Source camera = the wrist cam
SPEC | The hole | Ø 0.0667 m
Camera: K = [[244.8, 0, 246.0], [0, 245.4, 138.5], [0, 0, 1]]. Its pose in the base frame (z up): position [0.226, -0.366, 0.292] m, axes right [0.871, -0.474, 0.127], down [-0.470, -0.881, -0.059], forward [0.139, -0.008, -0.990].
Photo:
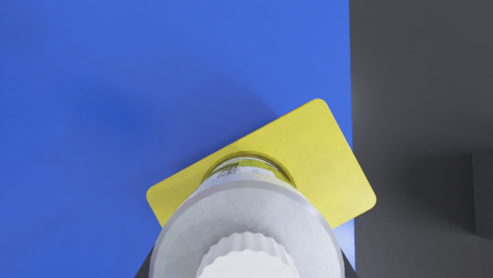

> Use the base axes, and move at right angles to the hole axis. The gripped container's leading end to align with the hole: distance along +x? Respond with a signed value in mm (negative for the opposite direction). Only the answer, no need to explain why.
1.1

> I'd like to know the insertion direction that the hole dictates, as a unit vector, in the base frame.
[0.14, 0.00, -0.99]

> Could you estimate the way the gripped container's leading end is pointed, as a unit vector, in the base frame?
[0.14, 0.00, -0.99]

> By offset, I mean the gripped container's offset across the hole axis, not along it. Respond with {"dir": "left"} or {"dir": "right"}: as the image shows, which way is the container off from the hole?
{"dir": "left"}

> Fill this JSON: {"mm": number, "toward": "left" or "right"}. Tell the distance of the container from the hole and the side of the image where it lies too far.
{"mm": 1.3, "toward": "left"}

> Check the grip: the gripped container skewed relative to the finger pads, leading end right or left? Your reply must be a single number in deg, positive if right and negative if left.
0

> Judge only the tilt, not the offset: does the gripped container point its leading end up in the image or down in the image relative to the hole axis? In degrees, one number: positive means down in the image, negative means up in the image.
0

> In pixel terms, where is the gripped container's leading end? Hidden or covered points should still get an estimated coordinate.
(245, 202)

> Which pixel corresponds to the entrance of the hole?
(247, 201)

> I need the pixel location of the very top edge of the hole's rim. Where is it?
(247, 153)

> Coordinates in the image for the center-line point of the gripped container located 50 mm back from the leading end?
(246, 230)

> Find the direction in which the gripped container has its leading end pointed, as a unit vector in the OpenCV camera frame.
[-0.01, -0.01, 1.00]

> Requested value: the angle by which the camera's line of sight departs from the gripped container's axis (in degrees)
15°

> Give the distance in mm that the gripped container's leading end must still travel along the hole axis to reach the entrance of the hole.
Can't tell exactly from nearly end-on: roughly 0 to 17 mm. A side view would help.

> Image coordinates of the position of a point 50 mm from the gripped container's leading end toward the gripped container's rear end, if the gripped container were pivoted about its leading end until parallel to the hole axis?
(245, 230)

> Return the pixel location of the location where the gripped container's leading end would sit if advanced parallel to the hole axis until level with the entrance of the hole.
(245, 201)
